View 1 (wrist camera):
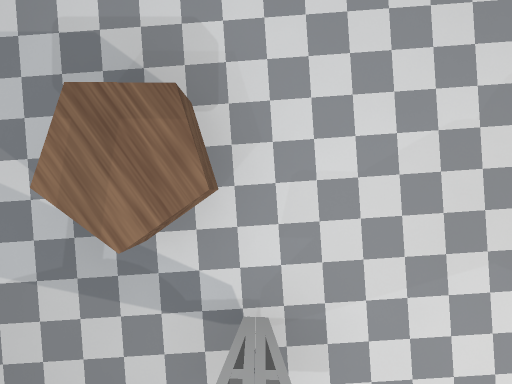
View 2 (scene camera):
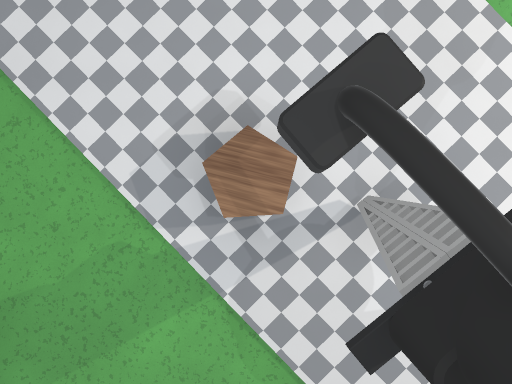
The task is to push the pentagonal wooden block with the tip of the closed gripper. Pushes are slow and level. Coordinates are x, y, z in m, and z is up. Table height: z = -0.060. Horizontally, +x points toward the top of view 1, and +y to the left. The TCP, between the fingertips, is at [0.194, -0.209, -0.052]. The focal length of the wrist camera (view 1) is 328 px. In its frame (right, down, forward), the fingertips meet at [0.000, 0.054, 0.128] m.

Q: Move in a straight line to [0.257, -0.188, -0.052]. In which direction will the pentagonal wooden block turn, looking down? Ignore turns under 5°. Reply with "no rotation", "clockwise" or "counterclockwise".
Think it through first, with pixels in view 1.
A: The push goes from [255, 330] to [201, 168].
In view 1, it goes mostly up.
The center of mass is at [134, 162]. Projected to the push's height, it's at [138, 163].
The push's line passes right of the center of mass.
Pushing up, right of the center of mass, turns it counterclockwise.
Answer: counterclockwise
